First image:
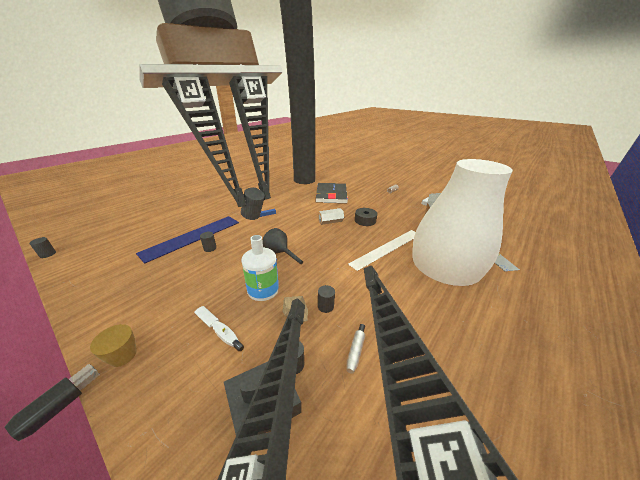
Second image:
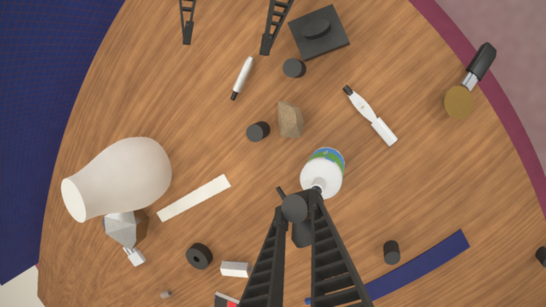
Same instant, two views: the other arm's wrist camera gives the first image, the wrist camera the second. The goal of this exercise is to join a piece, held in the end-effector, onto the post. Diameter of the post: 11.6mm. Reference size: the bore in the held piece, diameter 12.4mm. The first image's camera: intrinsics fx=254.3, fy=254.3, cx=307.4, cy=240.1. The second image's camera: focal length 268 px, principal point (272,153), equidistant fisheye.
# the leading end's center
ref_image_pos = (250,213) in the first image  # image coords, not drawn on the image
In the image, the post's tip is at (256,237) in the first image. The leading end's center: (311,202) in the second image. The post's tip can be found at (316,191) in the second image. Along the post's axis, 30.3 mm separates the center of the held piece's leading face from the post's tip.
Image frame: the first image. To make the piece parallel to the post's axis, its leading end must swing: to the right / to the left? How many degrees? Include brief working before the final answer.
Leading end at (250,213)
20 mm back along its center line: (254,196)
If it were straight, that would be at (247,193)
The difference has a component of 6.0 px to the right
At about 1.15 px/mm, that's 6.0 / 1.15 = 5.2 mm
Its rear end leans asin(5.2 / 20) = 15° that way, so its leading end points to the left
So: Right, 15°
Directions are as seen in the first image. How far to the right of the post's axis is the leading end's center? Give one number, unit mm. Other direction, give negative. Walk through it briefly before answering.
Leading end at (250,213), post at (256,237)
Gap along the axis ≈ 30.3 mm
Pushed straight on, it lands at (254,240)
Its miss has a component of 2.3 px to the left
Scale that way ≈ 1.01 px/mm
Offset = 2.3 / 1.01 = 2.3 mm
So: -2.3
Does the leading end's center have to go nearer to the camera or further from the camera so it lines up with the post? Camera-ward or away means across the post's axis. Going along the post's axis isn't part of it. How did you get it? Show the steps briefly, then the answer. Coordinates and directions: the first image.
The first image: leading end at (250,213), post at (256,237)
The second image: leading end at (311,202), post at (316,191)
Let g be the gap along the axis, d the offset away from the first image's camera, and s the offset to the right in the first image
s ≈ -2.2 mm
In the first image it looks 23.2 mm out along the axis: 0.84 g + 0.54 d = 23.2
In the second image it looks 7.7 mm out along the axis: 0.41 g + 0.82 d + 0.41 s = 7.7
Solving: g = 30.8 mm, d = -4.9 mm
So: Further
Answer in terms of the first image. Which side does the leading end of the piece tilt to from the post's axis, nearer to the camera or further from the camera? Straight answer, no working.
Further
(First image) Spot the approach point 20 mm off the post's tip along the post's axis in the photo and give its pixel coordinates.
(253,220)
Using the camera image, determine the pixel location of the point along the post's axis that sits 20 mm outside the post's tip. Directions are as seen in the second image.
(311,201)
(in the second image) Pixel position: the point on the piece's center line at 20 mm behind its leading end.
(296,207)
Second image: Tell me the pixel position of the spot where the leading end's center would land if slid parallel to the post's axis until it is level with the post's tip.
(318,185)
